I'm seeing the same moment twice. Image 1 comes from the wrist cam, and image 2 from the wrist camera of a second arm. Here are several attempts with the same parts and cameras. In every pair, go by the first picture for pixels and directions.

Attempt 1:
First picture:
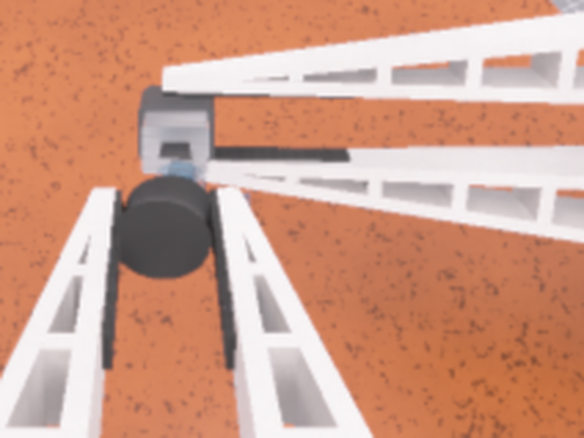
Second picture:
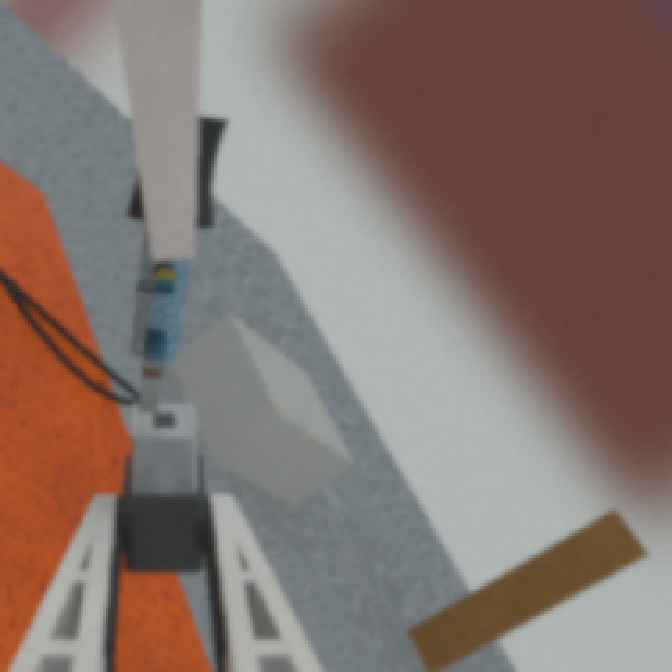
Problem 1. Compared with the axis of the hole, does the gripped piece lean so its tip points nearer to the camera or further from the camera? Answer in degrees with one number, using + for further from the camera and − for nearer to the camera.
7
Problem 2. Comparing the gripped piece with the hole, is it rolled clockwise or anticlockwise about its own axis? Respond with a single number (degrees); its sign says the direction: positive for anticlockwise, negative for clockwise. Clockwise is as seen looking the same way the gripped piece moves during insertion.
0
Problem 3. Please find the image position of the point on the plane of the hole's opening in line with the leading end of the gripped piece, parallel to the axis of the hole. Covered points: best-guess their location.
(184, 162)

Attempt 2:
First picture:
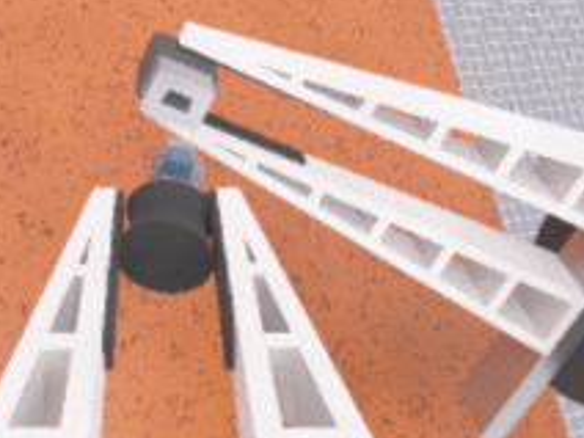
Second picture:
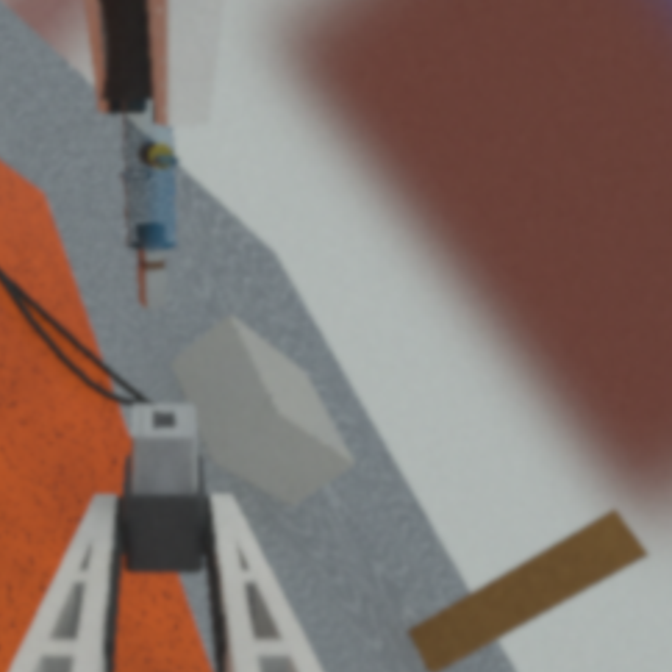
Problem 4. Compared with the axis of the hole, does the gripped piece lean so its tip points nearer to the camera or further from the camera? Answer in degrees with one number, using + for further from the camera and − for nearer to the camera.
1
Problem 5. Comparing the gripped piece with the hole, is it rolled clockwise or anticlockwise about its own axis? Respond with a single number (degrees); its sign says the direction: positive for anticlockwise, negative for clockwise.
12
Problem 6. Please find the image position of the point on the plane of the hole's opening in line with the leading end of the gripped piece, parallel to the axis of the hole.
(178, 109)

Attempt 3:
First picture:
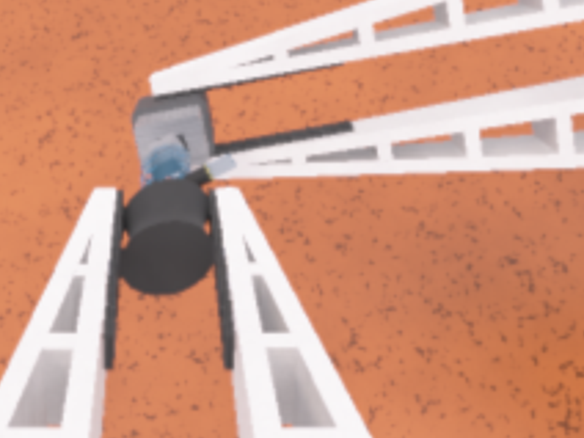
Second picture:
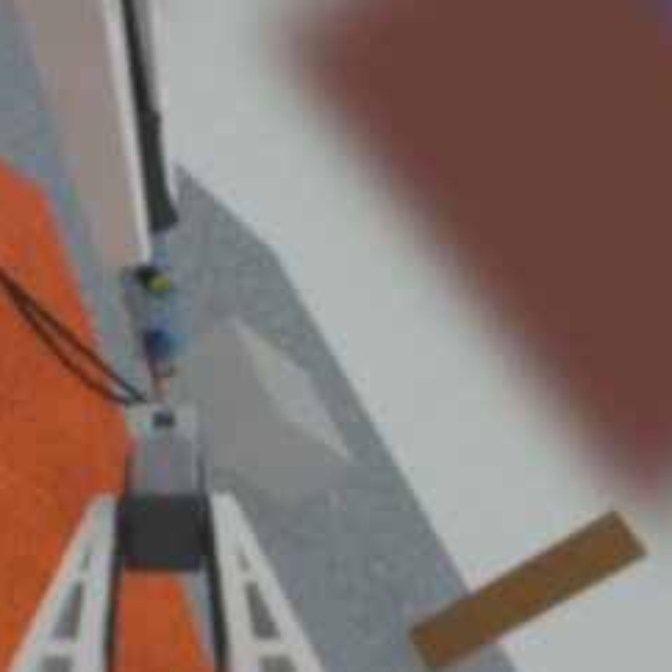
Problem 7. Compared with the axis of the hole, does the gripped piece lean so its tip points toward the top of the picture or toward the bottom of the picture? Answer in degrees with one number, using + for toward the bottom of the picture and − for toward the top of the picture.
-10
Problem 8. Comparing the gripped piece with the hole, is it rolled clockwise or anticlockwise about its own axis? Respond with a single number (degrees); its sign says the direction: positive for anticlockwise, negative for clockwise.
17
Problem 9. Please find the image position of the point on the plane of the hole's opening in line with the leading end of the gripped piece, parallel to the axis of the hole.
(165, 141)

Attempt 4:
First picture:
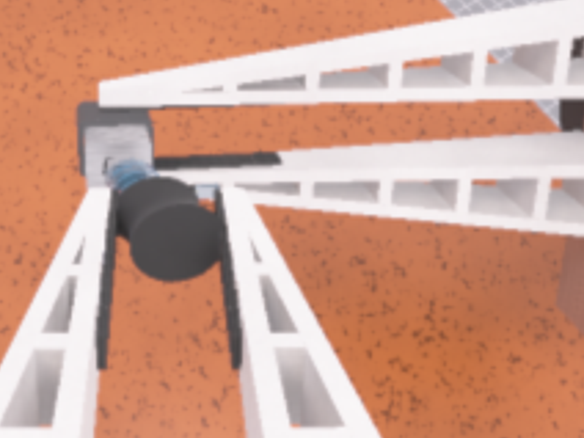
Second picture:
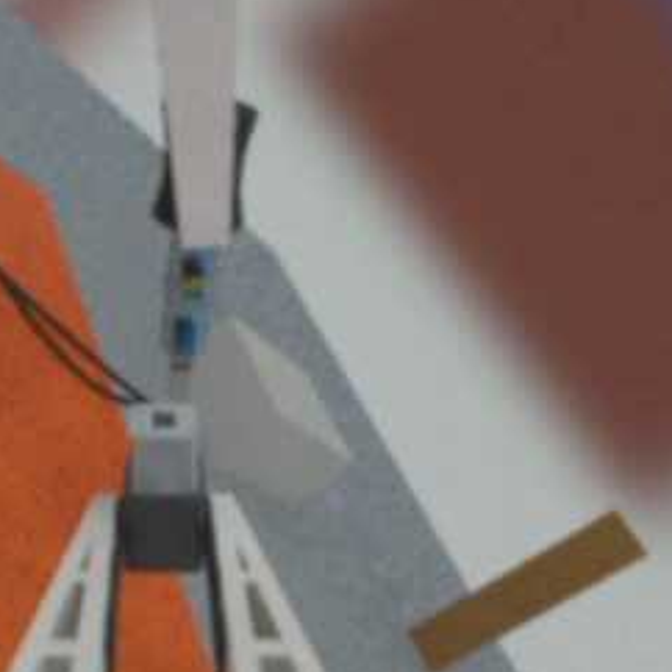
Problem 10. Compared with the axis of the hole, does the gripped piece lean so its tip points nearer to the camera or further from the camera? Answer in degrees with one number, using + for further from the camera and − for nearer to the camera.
4
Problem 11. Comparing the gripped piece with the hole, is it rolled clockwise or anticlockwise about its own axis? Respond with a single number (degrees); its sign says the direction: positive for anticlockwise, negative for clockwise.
0
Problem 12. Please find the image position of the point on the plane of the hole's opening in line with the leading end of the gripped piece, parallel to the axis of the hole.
(119, 155)

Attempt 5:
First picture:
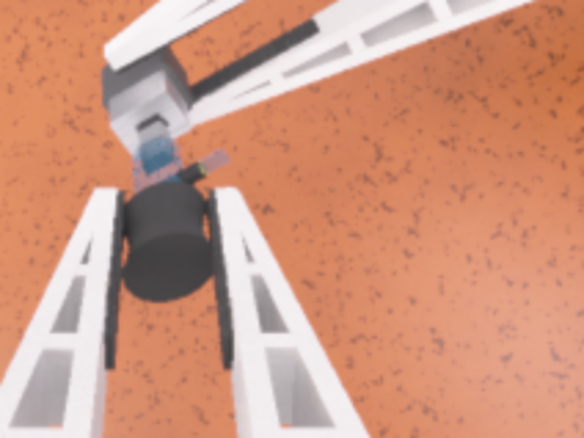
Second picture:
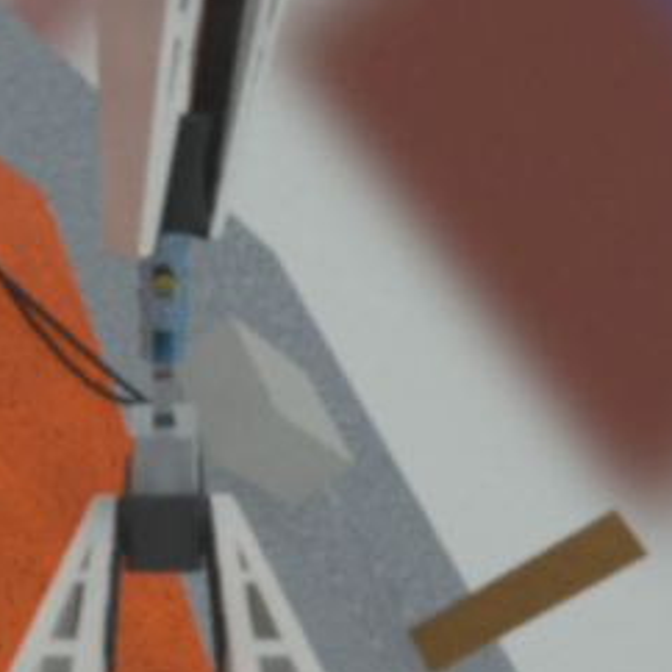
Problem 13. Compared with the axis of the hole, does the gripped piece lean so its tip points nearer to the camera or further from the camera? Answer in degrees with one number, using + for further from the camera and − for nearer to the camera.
0
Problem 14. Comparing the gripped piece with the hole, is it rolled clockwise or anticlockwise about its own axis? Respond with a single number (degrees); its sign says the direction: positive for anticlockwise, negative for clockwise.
0
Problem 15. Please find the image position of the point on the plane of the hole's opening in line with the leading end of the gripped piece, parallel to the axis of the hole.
(152, 126)
